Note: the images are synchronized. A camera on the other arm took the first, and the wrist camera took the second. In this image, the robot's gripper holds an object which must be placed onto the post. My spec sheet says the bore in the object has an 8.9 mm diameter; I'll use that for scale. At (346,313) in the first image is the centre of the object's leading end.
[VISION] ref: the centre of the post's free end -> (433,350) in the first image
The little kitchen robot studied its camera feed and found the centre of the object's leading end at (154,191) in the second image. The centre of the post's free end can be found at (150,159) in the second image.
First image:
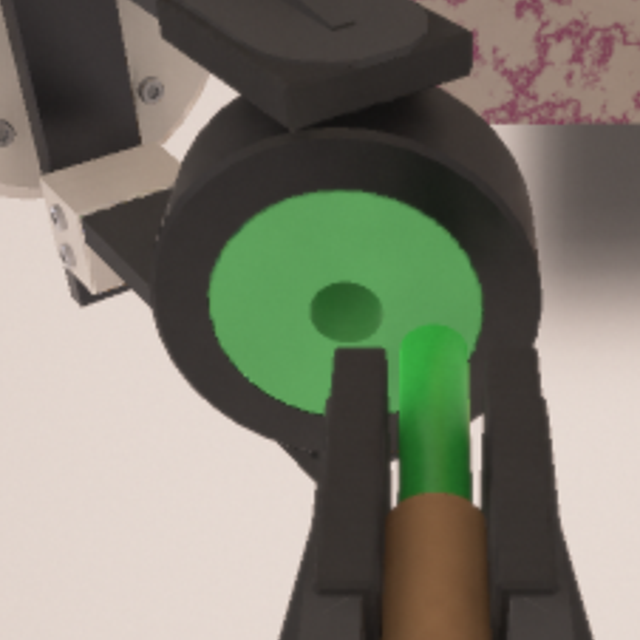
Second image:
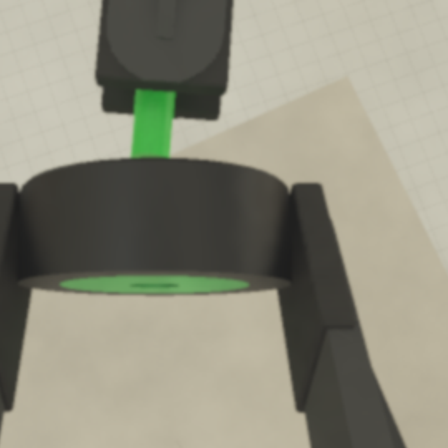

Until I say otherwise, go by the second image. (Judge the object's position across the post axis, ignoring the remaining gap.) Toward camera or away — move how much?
10.5 mm away from the camera.

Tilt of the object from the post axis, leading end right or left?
Left

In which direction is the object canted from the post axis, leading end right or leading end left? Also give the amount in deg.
4° left

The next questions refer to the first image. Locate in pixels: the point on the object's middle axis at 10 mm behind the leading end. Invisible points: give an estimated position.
(350,267)

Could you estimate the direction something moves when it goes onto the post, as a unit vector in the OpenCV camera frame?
[0.01, 0.72, -0.69]

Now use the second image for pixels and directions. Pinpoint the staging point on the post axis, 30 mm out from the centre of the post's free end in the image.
(137,313)

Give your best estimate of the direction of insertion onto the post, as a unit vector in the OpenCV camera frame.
[0.08, -0.99, 0.14]

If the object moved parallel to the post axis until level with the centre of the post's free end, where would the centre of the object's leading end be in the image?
(158,144)

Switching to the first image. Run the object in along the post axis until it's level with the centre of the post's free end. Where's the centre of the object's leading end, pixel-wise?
(343,361)
